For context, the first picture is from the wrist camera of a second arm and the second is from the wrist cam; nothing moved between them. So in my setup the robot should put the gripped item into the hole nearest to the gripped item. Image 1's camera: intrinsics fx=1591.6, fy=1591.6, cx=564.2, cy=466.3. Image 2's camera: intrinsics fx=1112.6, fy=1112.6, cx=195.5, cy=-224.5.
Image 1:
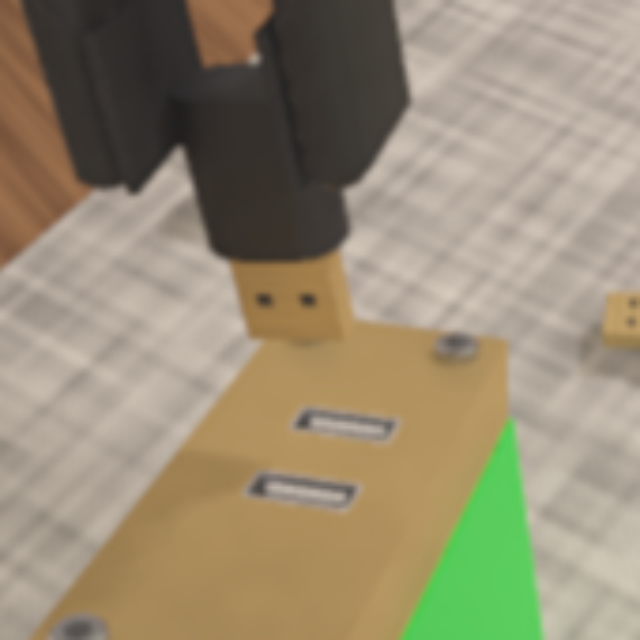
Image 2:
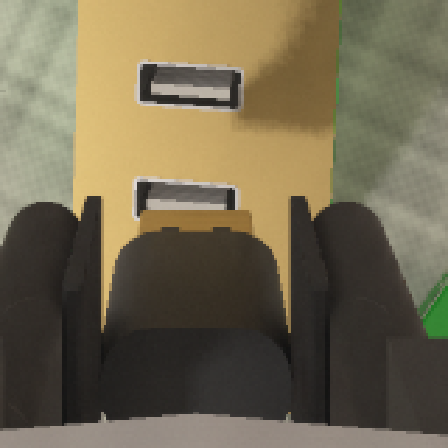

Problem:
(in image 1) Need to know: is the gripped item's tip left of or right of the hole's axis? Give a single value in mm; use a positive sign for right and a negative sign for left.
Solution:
-4.1
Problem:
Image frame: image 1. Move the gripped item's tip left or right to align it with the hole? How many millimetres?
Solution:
right, 4.1 mm
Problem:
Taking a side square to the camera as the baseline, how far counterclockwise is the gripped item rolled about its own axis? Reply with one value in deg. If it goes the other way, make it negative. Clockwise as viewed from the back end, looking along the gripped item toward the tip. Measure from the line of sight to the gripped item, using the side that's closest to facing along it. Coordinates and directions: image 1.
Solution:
-25
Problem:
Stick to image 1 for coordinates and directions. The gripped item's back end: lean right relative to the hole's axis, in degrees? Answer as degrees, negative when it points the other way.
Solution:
-7
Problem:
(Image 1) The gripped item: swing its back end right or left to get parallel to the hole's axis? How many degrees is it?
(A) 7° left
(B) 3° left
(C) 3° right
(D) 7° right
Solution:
D
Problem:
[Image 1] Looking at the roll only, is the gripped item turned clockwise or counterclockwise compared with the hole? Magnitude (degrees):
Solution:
counterclockwise, 2°
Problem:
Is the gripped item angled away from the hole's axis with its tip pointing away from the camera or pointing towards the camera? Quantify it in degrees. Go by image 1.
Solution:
away, 1°
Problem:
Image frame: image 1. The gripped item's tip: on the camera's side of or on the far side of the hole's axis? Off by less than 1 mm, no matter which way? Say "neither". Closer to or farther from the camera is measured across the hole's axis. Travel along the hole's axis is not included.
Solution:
camera's side
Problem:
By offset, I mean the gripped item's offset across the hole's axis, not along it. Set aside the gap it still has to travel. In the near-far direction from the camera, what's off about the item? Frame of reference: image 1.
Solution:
It's too near the camera.
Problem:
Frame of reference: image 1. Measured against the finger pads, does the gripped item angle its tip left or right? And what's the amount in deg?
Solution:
0°
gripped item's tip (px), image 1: (302, 331)
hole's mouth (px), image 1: (345, 424)
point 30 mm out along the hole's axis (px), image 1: (328, 202)
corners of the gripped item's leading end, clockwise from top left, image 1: (260, 320), (356, 321), (345, 342), (248, 341)
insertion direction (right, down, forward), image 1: [-0.01, 0.82, 0.57]
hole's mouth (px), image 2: (185, 202)
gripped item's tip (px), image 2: (195, 230)
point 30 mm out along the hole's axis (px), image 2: (149, 342)
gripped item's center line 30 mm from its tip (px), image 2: (195, 379)
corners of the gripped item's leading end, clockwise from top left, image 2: (140, 209), (251, 209), (251, 250), (140, 250)
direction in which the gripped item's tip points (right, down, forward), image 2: [0.00, 0.00, 1.00]
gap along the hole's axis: 15.1 mm
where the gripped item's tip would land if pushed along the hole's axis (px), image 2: (209, 171)
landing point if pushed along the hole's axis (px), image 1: (312, 439)
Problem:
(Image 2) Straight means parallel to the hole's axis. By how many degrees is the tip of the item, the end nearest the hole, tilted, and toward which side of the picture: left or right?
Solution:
5° to the left
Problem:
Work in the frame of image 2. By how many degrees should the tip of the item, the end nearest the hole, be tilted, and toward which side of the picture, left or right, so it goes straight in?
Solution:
5° to the right
